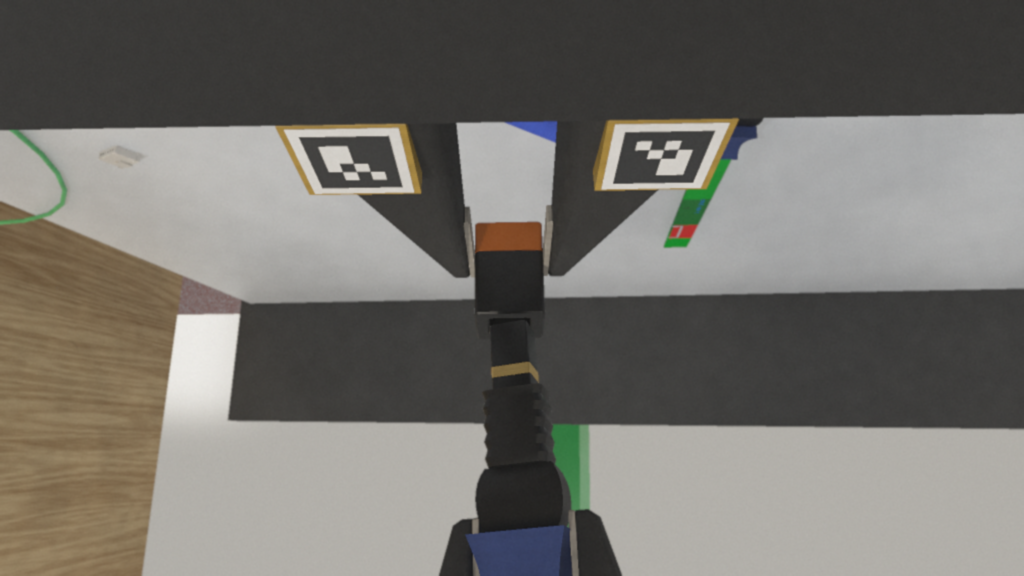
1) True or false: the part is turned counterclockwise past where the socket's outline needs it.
True
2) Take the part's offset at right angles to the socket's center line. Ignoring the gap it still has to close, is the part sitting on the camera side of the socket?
Yes
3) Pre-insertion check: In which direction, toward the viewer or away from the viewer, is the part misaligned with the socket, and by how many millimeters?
Toward the viewer, 8 mm
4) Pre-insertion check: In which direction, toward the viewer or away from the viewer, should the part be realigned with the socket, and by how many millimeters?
Away from the viewer, 8 mm
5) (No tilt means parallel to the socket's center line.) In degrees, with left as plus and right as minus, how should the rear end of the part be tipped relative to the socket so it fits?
+3°
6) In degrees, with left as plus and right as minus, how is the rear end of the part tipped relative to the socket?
-3°
